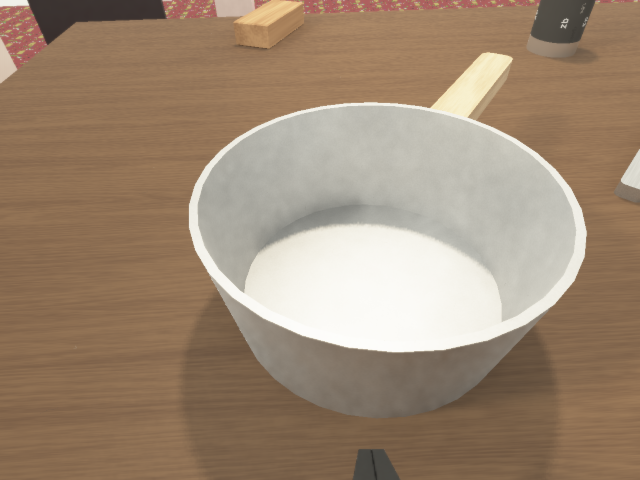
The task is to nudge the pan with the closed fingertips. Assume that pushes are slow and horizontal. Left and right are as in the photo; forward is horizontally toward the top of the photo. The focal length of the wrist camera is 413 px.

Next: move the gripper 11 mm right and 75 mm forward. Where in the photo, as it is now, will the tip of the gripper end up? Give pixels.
[380, 251]

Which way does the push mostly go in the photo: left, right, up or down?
up

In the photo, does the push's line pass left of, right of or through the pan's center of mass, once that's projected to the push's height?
Through it

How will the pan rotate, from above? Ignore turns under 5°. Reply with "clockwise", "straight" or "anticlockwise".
straight
